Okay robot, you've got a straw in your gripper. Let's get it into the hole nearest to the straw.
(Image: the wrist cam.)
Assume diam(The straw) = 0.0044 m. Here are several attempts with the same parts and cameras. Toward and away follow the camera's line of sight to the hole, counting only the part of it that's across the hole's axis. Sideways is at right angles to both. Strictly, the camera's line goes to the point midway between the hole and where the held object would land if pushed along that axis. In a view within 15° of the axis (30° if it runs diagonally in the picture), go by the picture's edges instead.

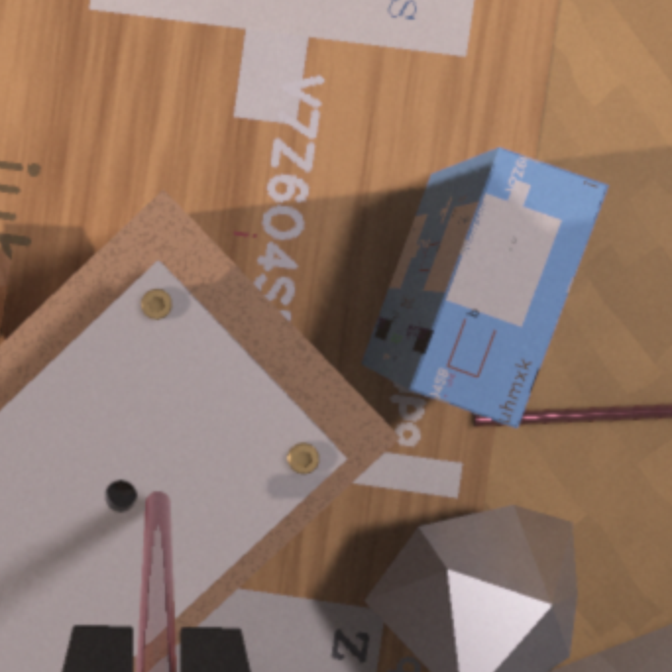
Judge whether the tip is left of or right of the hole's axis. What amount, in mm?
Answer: Right, 7 mm

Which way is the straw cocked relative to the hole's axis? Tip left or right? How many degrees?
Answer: Left, 1°

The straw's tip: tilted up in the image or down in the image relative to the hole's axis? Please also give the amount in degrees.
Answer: Up, 2°

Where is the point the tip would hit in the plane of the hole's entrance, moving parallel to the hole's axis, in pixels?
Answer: (159, 492)

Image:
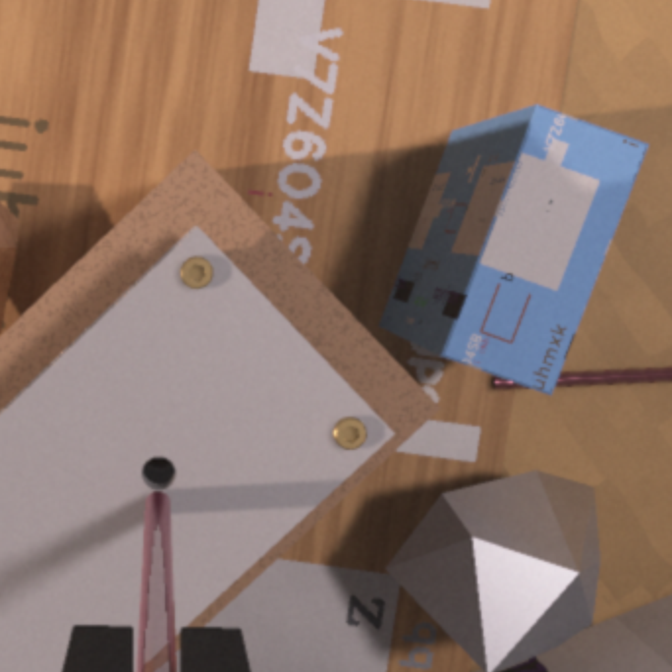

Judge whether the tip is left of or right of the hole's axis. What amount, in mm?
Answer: 0 mm

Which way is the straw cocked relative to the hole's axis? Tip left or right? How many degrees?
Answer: 0°

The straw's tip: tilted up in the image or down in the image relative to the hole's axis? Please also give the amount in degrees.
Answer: 0°

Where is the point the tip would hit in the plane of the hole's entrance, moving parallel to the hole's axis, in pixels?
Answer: (158, 502)

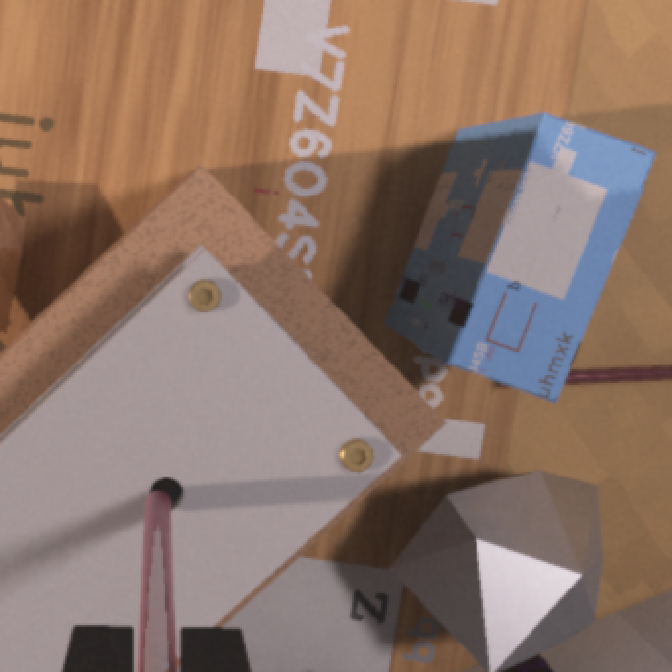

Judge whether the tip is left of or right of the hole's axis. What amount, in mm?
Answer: Left, 1 mm

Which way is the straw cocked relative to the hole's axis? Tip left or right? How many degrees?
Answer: 0°

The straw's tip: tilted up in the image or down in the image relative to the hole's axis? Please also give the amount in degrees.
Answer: Down, 2°

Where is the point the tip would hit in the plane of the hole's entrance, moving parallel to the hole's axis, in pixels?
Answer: (158, 500)

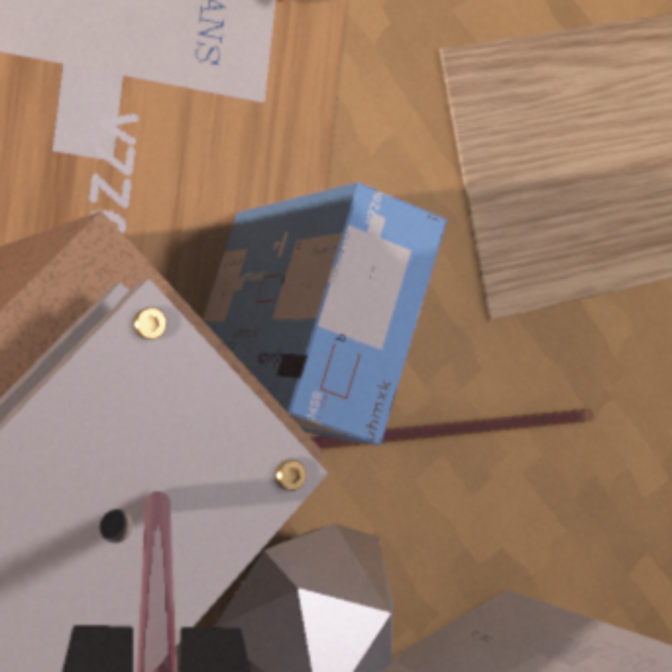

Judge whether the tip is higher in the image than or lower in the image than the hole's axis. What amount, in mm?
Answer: Higher, 7 mm

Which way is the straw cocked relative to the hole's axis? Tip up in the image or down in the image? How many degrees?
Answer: Up, 13°

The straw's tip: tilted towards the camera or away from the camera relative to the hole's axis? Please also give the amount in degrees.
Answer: Away, 15°

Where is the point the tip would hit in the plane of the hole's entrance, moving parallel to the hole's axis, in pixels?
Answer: (154, 502)
